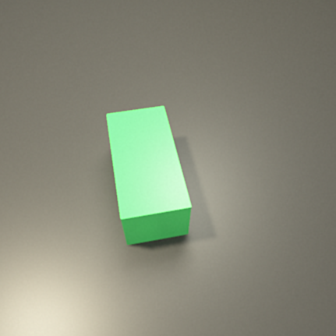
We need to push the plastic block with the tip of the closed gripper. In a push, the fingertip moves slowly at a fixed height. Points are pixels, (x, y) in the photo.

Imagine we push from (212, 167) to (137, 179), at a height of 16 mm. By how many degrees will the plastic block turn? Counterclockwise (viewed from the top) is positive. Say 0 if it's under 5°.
0
